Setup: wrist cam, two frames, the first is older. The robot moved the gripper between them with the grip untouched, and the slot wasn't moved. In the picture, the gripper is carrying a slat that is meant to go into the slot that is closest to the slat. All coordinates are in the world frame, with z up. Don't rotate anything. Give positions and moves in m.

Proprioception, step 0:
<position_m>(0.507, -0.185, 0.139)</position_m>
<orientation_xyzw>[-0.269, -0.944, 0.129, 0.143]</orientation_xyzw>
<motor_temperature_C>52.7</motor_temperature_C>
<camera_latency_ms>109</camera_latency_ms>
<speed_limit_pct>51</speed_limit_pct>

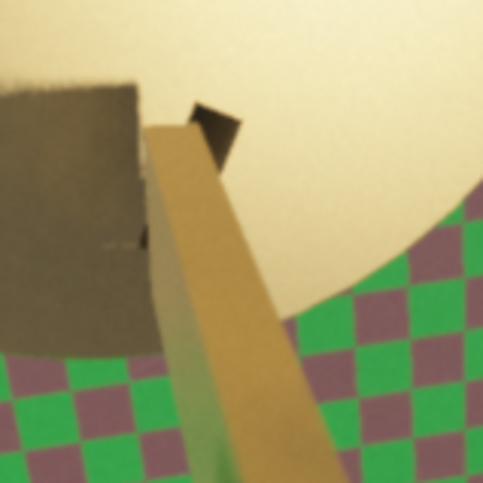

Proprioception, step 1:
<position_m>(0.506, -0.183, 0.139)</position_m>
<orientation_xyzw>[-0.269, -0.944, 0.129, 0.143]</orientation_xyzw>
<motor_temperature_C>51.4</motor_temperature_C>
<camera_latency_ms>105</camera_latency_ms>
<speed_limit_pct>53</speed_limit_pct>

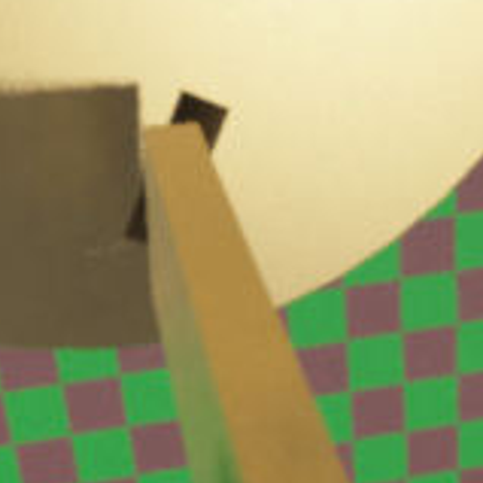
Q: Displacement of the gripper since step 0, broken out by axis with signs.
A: (-0.001, 0.002, 0.000)
